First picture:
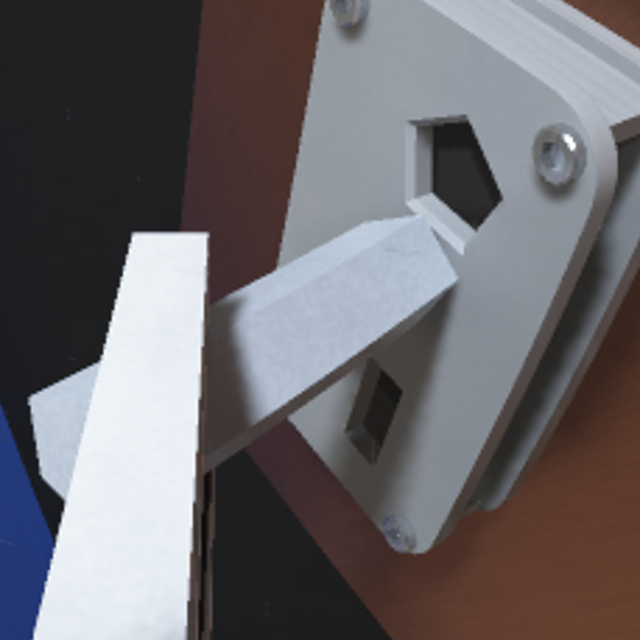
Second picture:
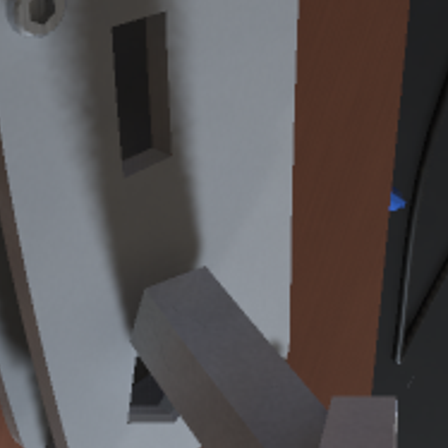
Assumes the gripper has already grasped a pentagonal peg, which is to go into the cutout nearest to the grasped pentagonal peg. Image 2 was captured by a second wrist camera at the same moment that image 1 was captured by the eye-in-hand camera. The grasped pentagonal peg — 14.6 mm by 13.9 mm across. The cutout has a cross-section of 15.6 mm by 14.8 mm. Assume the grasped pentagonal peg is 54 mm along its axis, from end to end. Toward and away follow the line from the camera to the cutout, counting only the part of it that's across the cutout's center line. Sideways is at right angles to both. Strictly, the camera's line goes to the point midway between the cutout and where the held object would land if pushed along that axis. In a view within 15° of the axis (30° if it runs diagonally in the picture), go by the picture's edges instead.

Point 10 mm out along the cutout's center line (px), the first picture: (384, 202)
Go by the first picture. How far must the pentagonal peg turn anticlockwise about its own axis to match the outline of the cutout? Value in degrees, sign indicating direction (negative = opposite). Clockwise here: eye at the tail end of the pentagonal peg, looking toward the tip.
-2
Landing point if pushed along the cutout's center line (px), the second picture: (164, 303)
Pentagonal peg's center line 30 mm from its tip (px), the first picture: (253, 361)
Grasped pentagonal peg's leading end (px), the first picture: (404, 265)
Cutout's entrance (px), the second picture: (169, 377)
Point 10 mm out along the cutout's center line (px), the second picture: (217, 409)
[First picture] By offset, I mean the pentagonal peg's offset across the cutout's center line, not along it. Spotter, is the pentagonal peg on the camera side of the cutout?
No
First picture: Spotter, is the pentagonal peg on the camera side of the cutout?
No
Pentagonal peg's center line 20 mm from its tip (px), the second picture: (254, 412)
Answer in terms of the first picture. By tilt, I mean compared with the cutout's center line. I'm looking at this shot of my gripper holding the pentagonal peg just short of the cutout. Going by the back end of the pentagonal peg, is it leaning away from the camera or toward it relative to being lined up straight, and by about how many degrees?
Toward the camera, 16°
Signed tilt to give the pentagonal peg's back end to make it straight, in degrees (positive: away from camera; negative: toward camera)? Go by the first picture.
+16°
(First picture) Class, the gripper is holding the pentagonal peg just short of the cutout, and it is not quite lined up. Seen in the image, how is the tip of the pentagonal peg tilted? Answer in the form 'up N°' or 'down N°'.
up 6°
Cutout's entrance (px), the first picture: (447, 180)
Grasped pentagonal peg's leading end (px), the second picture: (176, 310)
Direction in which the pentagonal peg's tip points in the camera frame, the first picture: [0.68, -0.23, 0.69]
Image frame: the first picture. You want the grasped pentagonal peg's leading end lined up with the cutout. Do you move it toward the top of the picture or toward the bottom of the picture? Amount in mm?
Up, 8 mm
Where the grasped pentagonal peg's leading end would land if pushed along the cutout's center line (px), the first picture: (418, 259)
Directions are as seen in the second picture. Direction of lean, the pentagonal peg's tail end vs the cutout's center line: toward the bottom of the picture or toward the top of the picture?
Down
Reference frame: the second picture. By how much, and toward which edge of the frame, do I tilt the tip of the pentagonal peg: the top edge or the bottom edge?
17° toward the bottom edge
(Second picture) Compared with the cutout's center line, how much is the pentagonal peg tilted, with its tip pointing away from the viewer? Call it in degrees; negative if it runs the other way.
2
